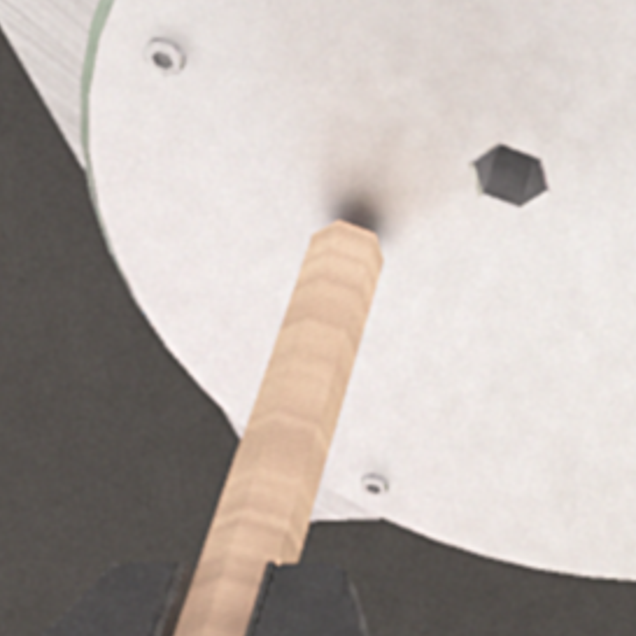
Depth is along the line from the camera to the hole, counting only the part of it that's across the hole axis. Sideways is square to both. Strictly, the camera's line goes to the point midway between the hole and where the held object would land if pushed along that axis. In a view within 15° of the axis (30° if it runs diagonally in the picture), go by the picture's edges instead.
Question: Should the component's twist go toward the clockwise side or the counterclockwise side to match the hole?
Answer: counterclockwise
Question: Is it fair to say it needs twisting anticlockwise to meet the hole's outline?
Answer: Yes
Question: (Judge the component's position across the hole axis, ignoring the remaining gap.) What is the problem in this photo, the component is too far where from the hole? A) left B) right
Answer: A
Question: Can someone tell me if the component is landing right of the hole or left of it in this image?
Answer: It's landing left of it.
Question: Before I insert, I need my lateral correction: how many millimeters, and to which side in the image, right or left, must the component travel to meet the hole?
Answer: 14 mm, right
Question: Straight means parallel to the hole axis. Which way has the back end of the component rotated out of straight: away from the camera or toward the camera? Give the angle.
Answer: Away from the camera, 4°
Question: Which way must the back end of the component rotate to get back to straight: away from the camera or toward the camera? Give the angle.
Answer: Toward the camera, 4°
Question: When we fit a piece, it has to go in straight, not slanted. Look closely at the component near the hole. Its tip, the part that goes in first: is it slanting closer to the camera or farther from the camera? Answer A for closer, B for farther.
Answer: A
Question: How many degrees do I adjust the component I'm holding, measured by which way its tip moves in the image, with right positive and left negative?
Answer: 3°
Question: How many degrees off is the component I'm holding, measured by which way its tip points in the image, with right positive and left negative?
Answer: -3°
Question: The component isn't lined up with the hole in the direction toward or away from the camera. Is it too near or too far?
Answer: Too far
